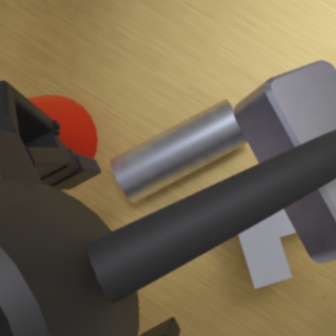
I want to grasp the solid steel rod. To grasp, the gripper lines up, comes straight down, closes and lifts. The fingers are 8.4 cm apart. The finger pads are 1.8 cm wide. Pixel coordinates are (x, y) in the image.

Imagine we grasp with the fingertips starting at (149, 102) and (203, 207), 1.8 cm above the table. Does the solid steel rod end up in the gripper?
Yes
